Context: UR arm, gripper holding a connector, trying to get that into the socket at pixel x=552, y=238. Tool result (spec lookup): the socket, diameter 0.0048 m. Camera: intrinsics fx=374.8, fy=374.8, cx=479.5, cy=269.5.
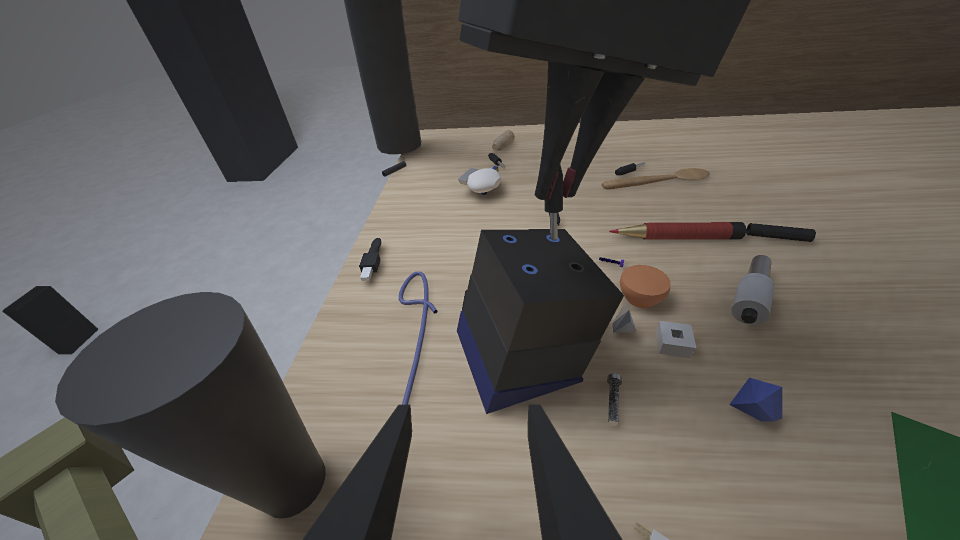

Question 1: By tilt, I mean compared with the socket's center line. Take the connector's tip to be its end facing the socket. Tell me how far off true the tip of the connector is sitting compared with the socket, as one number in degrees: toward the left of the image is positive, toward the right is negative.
-18°

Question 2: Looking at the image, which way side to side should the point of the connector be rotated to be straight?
Left

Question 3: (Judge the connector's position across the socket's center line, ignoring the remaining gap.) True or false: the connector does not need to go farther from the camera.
False

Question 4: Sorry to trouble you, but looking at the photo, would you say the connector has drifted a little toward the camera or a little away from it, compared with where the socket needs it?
toward
